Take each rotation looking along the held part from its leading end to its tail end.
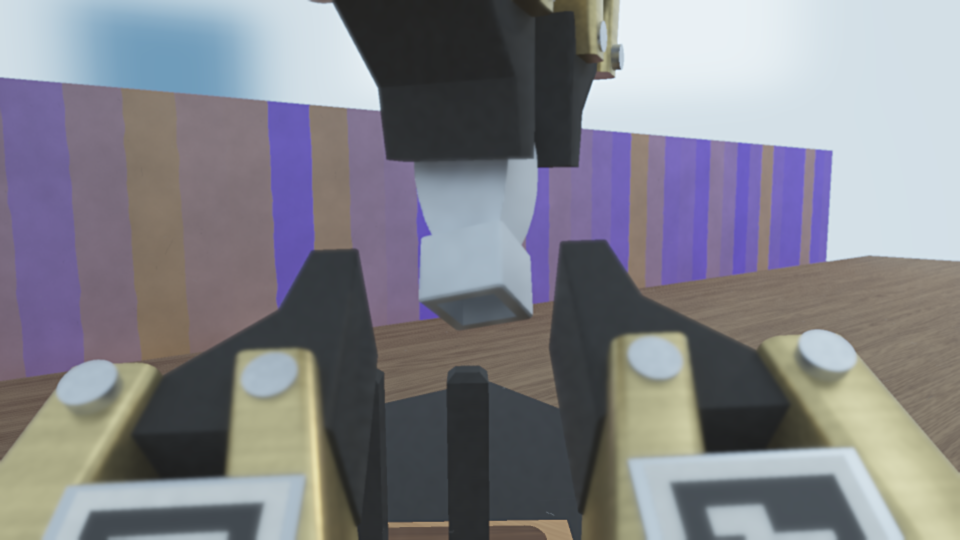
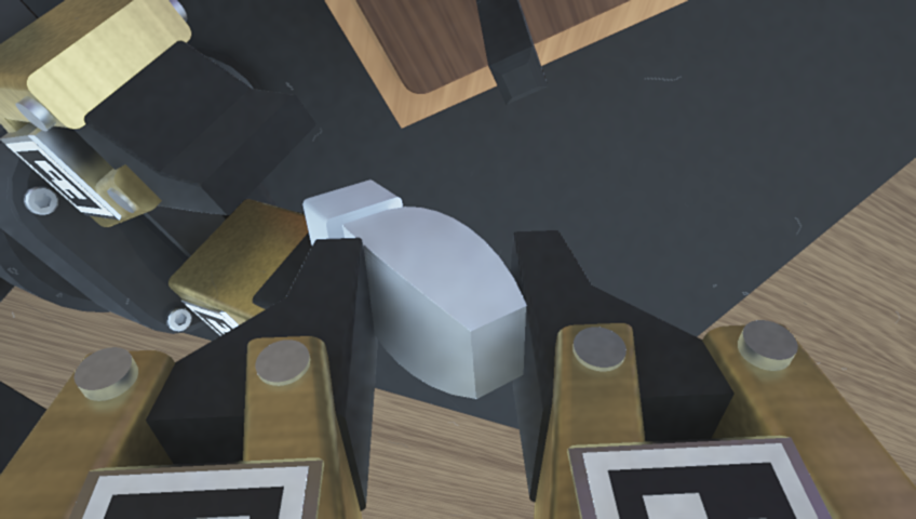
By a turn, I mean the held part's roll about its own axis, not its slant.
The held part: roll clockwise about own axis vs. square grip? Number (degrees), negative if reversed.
4
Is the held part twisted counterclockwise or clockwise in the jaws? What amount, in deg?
4° clockwise
